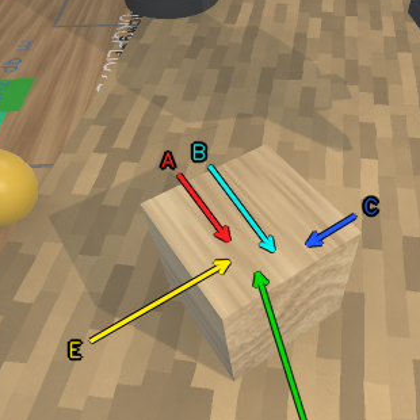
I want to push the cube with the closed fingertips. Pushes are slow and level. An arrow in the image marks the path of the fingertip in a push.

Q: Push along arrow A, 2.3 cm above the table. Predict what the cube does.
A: It slides along with almost no turn.
